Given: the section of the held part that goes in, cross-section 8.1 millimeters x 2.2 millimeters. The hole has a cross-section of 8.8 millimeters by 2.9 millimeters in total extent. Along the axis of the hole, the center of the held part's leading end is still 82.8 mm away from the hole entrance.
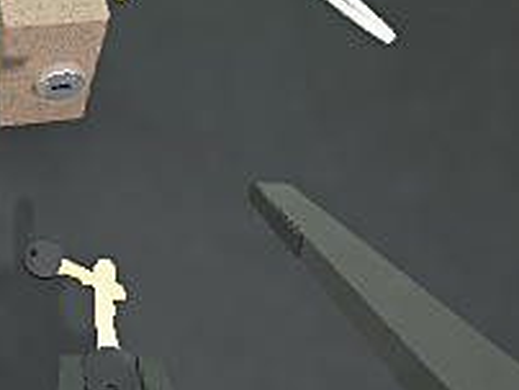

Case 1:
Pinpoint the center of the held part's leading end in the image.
[104, 260]

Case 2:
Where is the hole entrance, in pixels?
[61, 86]

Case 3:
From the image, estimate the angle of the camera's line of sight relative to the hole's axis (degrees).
56°

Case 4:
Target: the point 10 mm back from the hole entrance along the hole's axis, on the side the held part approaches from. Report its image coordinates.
[65, 105]

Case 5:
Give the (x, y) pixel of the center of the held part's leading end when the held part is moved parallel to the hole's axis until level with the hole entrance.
[61, 85]

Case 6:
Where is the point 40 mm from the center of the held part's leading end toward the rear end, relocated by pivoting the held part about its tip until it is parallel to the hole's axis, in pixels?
[131, 367]

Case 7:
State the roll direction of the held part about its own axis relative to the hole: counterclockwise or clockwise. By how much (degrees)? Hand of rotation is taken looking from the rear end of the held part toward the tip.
Can't tell exactly from this view: probably between 14° clockwise and 42° counterclockwise. I'd look again from closer, or from another side.

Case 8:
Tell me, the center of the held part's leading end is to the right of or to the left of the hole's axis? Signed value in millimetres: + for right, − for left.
+0.3

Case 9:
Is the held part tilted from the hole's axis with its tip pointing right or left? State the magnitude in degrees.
Right, 10°

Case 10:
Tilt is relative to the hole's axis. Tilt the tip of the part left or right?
Left
